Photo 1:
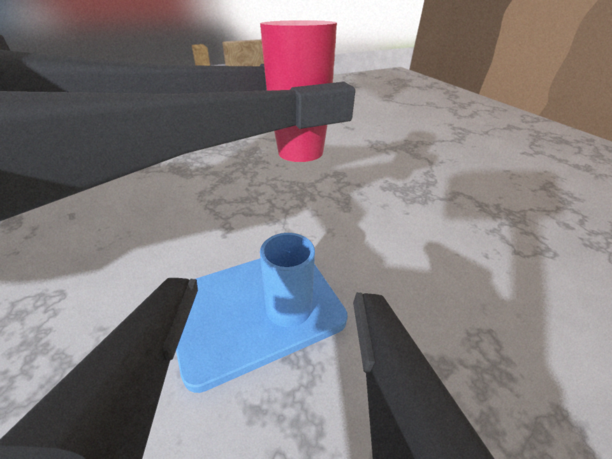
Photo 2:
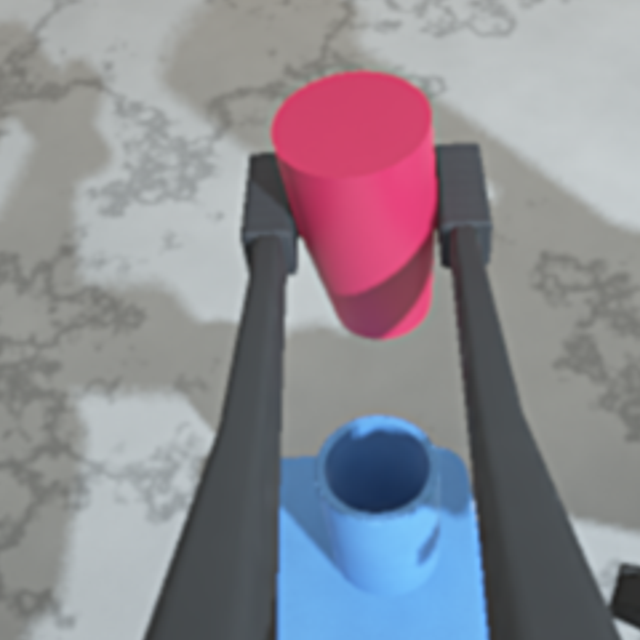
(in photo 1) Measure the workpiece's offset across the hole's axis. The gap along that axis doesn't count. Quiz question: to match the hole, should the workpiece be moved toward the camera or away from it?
Away from it
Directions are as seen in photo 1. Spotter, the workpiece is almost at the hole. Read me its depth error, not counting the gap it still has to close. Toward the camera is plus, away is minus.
+1.6 mm
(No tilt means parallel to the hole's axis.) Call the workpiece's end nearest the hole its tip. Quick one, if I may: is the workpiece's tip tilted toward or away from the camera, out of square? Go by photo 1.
Toward
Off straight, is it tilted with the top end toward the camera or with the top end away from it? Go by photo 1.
Top away
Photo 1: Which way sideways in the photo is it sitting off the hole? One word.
right
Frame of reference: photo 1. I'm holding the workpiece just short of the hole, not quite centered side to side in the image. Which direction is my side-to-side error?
Rightward.
